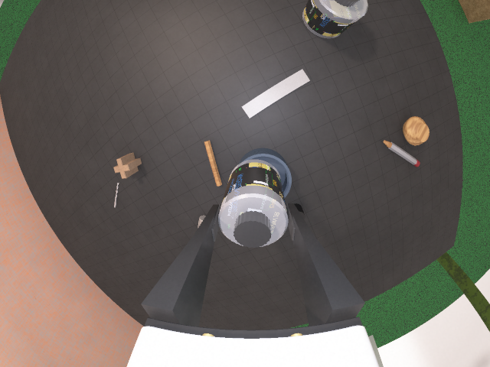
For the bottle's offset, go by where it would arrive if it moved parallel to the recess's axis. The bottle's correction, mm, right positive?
9.0 mm
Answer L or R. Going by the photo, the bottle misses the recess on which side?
L
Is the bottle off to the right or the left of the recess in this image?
The left
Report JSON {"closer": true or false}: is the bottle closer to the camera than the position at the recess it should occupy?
{"closer": true}
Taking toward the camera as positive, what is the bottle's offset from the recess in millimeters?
4.9 mm
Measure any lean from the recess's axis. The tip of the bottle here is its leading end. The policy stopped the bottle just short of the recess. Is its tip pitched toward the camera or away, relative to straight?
Its tip is pitched toward the camera.
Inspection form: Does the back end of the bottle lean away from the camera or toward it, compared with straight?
The back end leans 7° away from the camera.
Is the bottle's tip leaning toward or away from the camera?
It's leaning toward the camera.
